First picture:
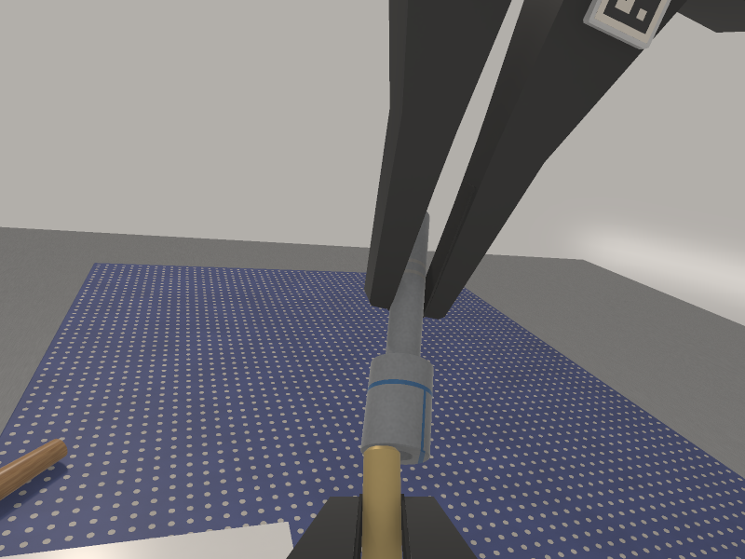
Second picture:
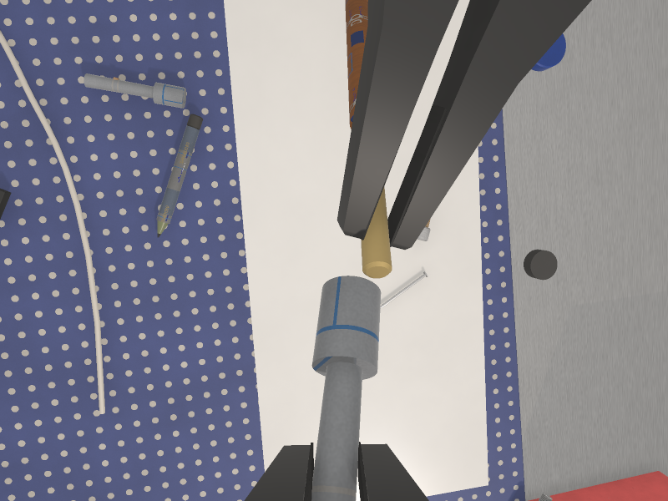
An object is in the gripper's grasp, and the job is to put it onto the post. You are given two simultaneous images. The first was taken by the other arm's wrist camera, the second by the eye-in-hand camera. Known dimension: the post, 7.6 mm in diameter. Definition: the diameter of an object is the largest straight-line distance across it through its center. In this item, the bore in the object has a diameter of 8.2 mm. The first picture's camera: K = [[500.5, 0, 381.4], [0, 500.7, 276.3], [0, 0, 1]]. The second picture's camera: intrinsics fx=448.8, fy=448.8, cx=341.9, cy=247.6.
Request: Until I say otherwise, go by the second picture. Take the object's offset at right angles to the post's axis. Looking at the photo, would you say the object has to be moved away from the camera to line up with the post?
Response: No
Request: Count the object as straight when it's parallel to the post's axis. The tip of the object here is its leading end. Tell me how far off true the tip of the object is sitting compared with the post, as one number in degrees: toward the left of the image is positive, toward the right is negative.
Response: -5.9°
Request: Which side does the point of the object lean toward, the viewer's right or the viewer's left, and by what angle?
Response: The viewer's right, 5.9°
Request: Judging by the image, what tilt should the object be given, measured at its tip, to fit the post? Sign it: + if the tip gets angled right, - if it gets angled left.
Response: -5.9°
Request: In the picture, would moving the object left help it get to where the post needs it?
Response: No
